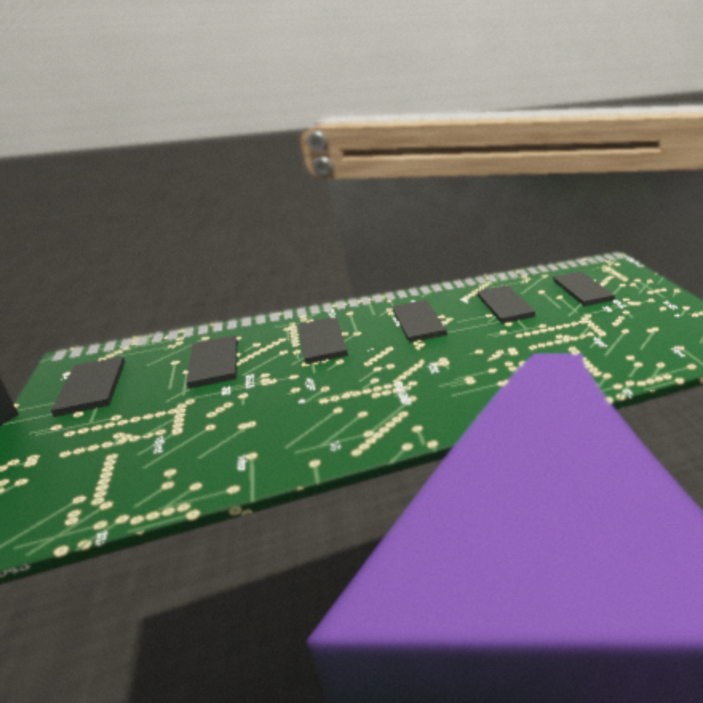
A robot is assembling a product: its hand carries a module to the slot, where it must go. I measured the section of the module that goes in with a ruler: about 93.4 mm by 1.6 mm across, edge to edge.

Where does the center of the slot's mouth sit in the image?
(499, 150)
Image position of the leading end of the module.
(380, 298)
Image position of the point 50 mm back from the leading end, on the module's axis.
(446, 428)
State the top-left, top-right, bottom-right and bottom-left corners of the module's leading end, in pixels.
(65, 349), (609, 253), (609, 261), (69, 358)
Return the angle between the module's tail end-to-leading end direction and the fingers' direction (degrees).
30°
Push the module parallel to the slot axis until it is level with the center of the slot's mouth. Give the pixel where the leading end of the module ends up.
(500, 172)
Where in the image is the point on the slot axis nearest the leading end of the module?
(376, 262)
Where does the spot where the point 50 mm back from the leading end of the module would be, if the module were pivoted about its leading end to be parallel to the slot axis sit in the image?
(212, 474)
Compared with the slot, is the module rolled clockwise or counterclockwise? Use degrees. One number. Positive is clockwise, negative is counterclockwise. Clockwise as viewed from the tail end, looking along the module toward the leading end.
1
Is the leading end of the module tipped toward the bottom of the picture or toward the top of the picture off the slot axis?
Down
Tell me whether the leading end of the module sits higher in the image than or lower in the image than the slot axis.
Lower
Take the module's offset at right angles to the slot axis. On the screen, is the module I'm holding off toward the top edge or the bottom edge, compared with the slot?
bottom
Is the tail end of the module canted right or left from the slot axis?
Right
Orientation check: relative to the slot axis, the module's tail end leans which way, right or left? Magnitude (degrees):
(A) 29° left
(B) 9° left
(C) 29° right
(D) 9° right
C
